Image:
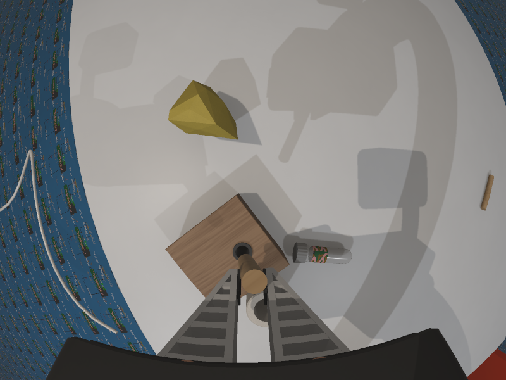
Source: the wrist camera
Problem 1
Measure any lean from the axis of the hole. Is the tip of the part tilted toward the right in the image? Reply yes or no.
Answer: no
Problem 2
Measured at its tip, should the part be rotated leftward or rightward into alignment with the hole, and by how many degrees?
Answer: Rightward, 4°
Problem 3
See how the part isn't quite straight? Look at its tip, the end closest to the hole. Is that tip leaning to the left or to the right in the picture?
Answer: Left
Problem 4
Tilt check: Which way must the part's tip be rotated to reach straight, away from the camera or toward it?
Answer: The tip must be rotated 11° toward the camera.
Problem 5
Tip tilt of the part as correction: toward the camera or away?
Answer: As correction, the tip should be tilted 11° toward the camera.
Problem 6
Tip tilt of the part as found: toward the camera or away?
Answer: As found, the tip is tilted 11° away from the camera.
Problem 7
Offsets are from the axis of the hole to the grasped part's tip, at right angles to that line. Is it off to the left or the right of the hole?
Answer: right
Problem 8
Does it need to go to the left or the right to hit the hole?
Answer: left
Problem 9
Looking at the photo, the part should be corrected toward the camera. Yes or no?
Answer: No
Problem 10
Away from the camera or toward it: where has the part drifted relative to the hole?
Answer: Toward it
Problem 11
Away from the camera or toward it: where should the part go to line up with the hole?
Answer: Away from it
